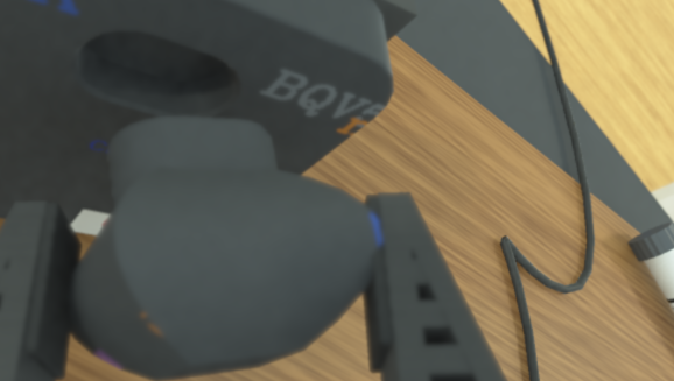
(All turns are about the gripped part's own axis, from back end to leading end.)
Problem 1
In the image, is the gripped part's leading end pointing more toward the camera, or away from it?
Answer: away

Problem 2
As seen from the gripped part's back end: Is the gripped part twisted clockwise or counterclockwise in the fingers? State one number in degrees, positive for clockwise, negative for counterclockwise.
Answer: 27
